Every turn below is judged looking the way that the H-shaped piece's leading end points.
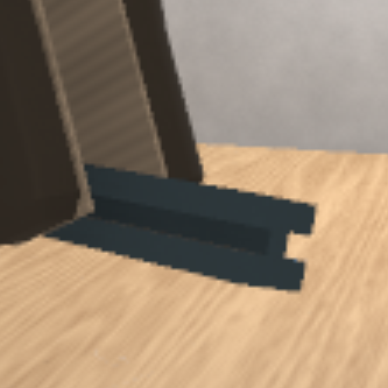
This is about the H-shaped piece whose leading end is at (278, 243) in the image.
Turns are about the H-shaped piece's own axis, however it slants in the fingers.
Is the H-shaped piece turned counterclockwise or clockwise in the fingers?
counterclockwise
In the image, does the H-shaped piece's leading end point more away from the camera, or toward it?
toward
